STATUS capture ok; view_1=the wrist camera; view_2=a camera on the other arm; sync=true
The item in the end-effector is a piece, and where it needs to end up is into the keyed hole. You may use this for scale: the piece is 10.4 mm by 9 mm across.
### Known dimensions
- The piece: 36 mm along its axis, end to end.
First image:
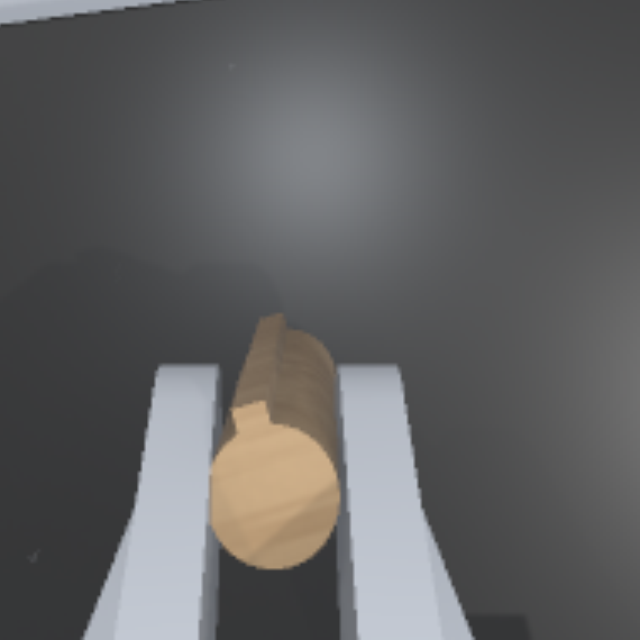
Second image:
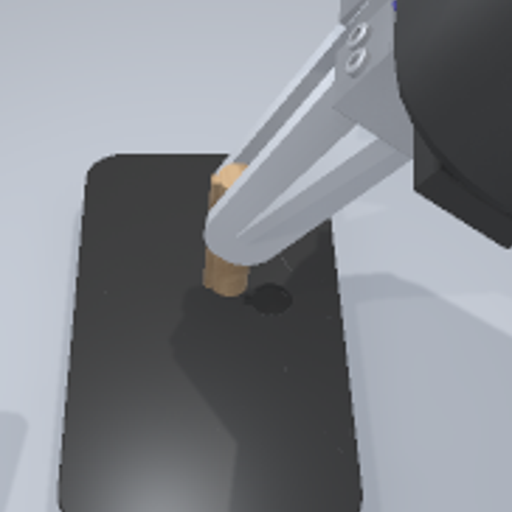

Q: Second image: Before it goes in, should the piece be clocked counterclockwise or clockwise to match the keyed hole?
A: clockwise
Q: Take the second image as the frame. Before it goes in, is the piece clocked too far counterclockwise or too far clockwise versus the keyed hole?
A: counterclockwise
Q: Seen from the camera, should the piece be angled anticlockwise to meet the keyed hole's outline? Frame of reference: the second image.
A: No
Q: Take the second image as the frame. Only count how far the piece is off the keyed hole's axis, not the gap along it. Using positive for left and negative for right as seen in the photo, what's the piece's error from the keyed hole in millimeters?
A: +10 mm
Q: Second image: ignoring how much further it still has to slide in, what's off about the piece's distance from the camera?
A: it's too far
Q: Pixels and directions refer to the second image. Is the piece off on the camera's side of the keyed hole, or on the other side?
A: the other side
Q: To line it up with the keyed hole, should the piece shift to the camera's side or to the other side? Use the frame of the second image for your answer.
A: the camera's side
